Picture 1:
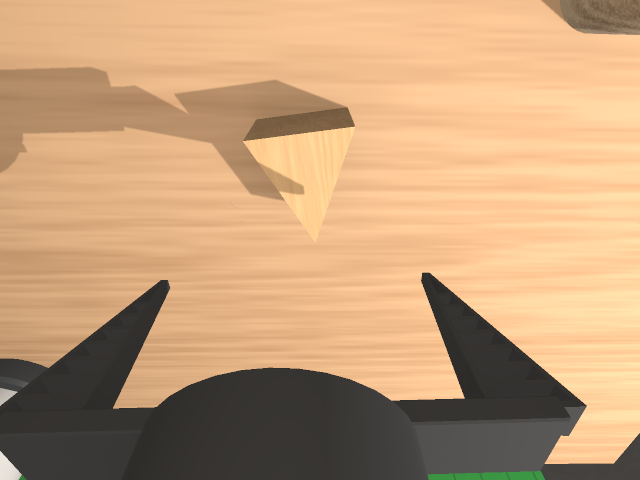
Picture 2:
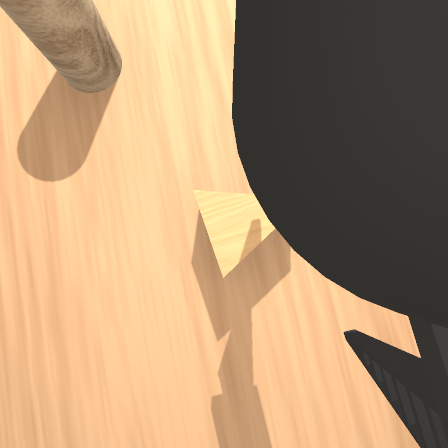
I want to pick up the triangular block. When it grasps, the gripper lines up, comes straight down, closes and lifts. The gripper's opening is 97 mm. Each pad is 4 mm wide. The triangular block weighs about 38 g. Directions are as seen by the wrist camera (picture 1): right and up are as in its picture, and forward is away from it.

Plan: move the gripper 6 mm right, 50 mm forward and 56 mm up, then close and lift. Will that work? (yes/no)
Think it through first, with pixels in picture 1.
Open fingertips: (220, 164) and (404, 159)
Their height above the table: 24 mm
Way in: clear.
The fingers overlap it by 20 mm from their tips.
Width at the pads: 35 mm
Once gripped, the pads press on it about 25° from head-on.
Weight: about 38 g
Center of mass: (305, 159), 1 mm horizontally from the middle of where it's gripped
The pads can hold that.
Answer: yes

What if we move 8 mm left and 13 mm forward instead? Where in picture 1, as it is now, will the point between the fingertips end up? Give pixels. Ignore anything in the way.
(277, 276)
